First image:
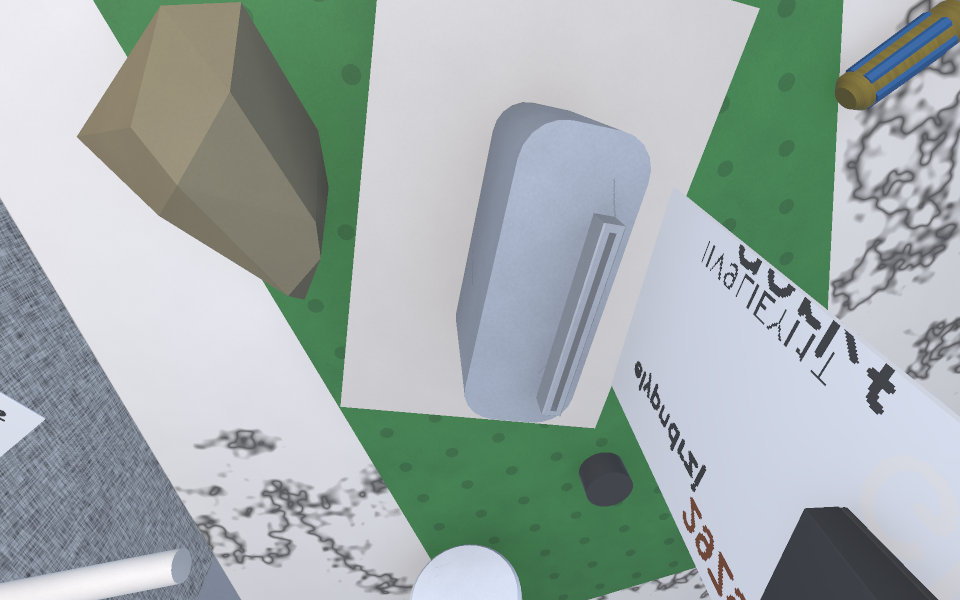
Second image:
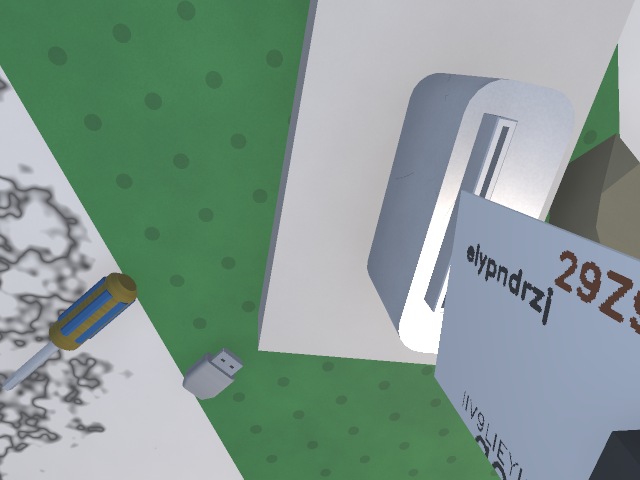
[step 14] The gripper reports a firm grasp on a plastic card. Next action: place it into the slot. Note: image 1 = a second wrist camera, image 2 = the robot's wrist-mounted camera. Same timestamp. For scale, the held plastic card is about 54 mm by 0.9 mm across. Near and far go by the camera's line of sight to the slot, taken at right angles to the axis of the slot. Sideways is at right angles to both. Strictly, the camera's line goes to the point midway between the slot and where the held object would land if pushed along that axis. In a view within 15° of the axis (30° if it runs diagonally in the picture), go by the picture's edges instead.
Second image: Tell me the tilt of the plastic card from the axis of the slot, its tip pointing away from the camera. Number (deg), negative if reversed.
+4.1
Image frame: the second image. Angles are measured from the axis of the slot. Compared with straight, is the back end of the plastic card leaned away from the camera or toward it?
Toward the camera
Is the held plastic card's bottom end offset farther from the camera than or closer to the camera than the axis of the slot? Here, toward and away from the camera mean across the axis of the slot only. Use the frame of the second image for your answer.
farther
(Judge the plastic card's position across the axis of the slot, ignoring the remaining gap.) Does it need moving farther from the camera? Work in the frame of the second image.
No.
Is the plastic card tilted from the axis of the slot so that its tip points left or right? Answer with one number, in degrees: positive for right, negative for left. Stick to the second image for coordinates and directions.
-4.7
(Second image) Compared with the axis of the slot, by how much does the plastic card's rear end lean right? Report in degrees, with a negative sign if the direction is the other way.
+4.7
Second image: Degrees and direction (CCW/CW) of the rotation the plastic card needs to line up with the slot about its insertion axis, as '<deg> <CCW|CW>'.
7.3 CW
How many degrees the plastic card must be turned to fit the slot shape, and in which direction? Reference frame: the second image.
7.3° clockwise
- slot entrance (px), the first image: (580, 330)
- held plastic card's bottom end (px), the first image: (639, 298)
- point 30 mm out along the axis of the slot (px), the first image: (621, 403)
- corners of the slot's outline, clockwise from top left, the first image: (608, 234), (615, 235), (556, 410), (550, 409)
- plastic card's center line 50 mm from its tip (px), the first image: (766, 484)
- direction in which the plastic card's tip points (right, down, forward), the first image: [-0.10, -0.55, 0.83]
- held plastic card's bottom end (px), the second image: (448, 288)
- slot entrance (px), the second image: (472, 224)
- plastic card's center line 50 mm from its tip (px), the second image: (575, 411)
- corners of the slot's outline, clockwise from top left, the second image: (502, 127), (508, 129), (446, 306), (441, 306)
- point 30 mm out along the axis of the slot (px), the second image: (533, 273)
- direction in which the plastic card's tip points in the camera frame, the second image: [-0.13, -0.29, 0.95]
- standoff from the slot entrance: 10 mm
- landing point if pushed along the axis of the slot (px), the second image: (434, 271)
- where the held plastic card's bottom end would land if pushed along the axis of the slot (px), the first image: (623, 280)
